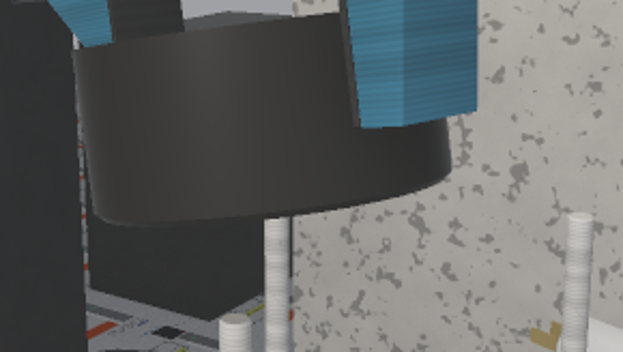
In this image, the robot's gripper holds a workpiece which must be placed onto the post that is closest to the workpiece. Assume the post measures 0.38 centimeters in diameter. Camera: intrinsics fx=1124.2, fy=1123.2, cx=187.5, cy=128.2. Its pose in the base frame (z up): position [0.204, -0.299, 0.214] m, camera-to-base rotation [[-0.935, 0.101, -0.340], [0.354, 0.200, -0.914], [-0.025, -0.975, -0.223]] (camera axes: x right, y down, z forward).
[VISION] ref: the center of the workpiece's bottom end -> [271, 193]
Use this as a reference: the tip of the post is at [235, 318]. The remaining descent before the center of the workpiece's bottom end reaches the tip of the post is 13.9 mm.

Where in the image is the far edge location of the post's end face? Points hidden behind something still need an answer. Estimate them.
[235, 312]
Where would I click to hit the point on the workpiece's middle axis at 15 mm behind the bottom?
[255, 67]
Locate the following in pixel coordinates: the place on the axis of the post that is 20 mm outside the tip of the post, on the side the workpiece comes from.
[232, 153]
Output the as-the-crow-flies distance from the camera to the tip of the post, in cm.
13.4 cm
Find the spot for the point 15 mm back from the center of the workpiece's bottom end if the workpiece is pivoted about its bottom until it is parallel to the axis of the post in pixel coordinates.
[270, 68]
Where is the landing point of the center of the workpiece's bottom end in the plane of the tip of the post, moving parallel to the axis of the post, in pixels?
[272, 304]
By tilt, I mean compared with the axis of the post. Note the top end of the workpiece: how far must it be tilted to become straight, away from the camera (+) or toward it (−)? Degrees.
-9°
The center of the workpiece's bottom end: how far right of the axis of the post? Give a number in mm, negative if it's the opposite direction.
4.5
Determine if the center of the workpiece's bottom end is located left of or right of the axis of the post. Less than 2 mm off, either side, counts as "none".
Right
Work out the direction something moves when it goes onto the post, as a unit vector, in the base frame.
[0.00, 0.00, -1.00]
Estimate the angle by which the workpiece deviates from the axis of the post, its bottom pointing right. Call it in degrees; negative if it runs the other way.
7
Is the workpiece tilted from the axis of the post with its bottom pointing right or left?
Right
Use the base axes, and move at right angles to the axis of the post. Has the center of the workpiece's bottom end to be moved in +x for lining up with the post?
Yes
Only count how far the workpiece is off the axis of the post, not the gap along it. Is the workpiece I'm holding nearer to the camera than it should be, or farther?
It's farther than it should be.
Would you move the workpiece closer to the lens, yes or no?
Yes
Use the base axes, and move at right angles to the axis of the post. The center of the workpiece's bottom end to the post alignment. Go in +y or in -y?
+y
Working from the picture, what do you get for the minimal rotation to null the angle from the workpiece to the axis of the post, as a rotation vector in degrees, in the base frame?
[-11, -2, 0]
